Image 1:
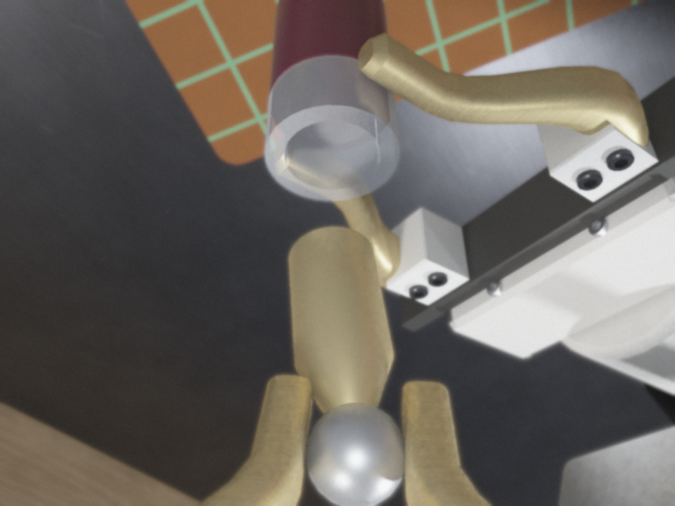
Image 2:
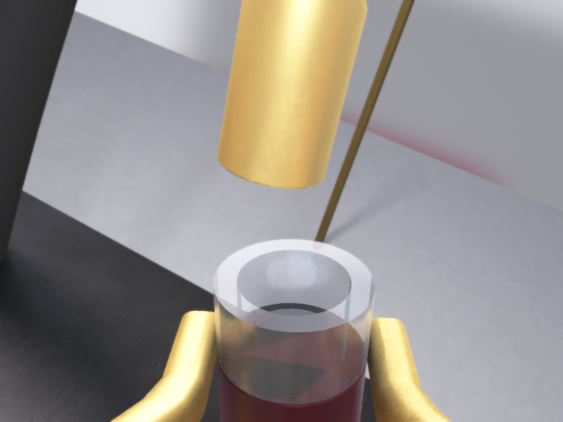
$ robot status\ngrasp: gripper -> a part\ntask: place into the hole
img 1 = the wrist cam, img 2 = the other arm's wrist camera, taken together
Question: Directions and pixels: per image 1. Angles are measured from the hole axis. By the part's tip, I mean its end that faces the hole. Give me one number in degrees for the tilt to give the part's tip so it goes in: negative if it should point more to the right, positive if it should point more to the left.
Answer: -5°

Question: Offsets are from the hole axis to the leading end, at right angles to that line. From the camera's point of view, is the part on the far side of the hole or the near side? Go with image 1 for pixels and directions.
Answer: The far side

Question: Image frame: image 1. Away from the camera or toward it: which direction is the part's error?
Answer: Away from the camera.

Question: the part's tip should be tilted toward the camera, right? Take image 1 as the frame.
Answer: yes

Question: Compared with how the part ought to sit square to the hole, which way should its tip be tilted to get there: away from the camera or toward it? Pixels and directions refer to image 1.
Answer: Toward it
